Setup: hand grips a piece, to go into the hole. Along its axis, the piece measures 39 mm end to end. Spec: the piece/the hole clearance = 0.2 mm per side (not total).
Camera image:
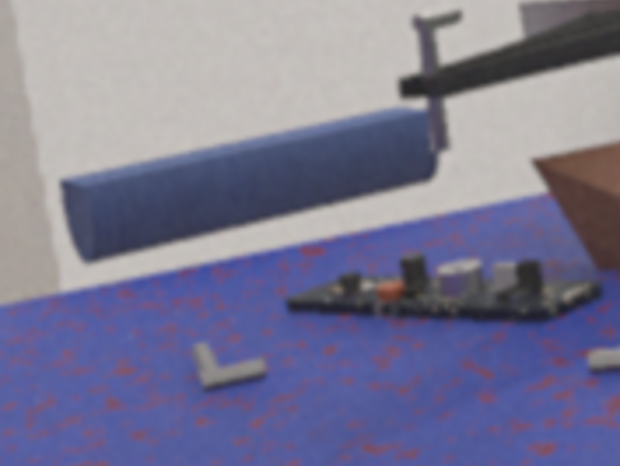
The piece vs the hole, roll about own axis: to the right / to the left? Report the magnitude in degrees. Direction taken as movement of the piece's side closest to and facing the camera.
Unclear from this view: somewhere between 50° left and 31° right. A closer look or another angle would help.
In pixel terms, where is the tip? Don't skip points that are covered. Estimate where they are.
(441, 150)
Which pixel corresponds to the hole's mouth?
(458, 265)
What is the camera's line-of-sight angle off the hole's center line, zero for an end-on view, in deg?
79°
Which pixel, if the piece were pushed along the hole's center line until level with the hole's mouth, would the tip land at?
(459, 266)
